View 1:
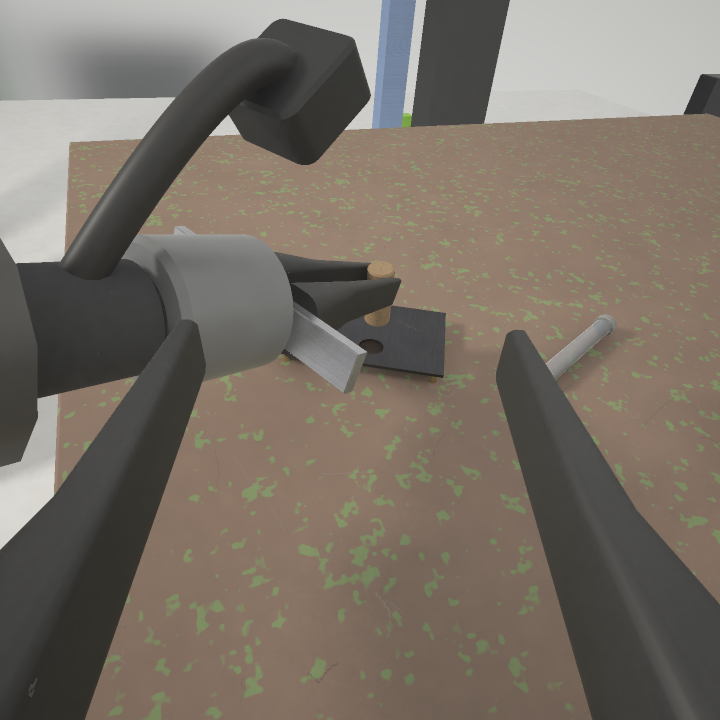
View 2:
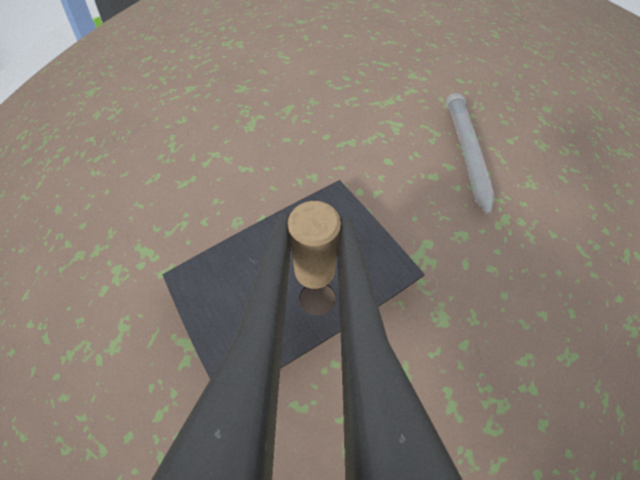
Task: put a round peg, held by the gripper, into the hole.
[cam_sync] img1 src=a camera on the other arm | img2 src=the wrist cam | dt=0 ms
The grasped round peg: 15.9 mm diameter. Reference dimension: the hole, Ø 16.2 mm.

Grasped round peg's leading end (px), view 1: (376, 319)
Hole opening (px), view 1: (371, 346)
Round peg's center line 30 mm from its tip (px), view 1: (380, 280)
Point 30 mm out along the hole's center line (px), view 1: (375, 307)
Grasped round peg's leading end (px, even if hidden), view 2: (314, 270)
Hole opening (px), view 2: (317, 298)
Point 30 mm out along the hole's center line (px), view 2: (314, 265)
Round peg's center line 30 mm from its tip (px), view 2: (314, 234)
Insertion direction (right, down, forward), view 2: [0.03, 0.54, 0.84]
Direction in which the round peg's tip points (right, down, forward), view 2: [-0.01, 0.47, 0.89]
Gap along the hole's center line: 19.6 mm
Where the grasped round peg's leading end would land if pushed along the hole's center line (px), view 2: (316, 291)
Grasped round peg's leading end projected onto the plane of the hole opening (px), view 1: (374, 344)
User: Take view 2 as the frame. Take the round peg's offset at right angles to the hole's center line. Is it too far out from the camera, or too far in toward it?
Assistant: Too far out from the camera, 3.3 mm.
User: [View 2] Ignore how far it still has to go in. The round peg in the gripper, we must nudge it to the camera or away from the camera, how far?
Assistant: To the camera, 3.3 mm.
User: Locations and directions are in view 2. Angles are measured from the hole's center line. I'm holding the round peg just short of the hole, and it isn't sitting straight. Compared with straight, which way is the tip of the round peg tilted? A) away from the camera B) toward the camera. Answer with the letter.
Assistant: A
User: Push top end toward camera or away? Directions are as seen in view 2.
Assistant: away
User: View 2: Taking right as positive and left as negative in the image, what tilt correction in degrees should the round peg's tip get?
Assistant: 2°
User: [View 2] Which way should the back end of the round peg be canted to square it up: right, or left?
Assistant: It should be canted left.
